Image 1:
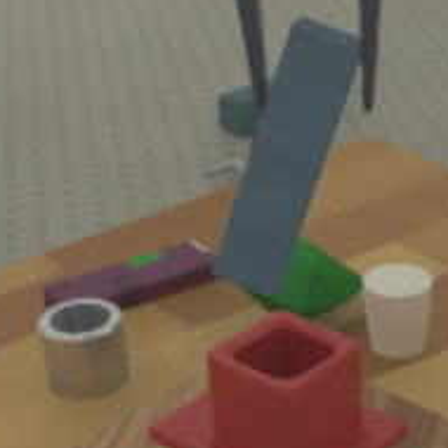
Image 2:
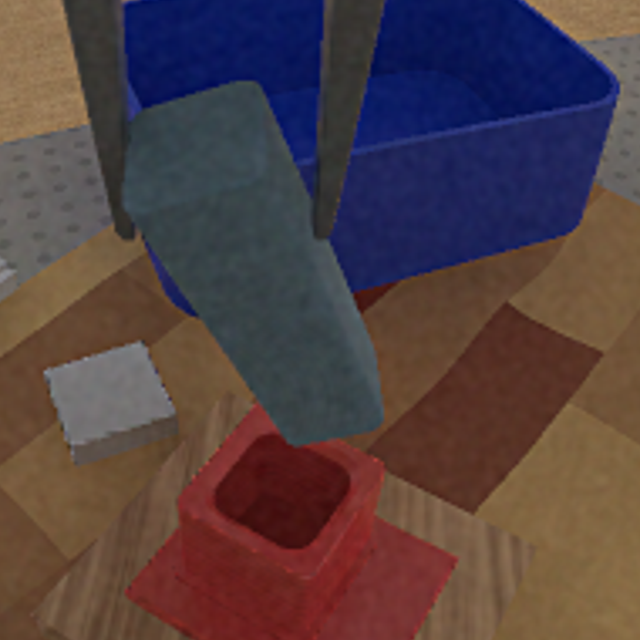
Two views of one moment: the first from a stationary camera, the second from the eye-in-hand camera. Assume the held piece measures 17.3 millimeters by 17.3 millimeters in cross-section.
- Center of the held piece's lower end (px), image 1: [248, 275]
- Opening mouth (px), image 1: [284, 347]
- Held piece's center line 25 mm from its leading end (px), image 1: [279, 184]
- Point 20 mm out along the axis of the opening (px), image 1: [280, 279]
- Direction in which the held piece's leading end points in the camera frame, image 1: [-0.34, 0.87, 0.36]
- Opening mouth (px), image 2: [283, 484]
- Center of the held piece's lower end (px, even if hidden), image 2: [331, 395]
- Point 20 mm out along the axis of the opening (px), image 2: [287, 420]
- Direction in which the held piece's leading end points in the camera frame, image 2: [0.34, 0.55, 0.76]
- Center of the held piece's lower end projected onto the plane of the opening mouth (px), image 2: [321, 469]
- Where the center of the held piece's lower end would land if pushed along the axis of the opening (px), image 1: [253, 353]
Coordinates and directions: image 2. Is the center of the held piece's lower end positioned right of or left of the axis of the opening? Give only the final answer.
Right
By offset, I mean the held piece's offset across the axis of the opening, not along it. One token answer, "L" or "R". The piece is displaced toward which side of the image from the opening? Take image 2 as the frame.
R
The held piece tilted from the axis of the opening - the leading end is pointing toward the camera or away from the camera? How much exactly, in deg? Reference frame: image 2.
12° away
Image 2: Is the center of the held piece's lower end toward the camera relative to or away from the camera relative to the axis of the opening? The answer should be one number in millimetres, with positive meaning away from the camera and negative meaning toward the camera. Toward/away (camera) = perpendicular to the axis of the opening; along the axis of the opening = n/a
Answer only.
4
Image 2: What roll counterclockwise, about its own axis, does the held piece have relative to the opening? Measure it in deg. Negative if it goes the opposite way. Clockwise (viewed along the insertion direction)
34
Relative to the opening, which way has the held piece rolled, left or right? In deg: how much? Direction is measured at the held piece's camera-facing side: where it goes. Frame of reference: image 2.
34° right
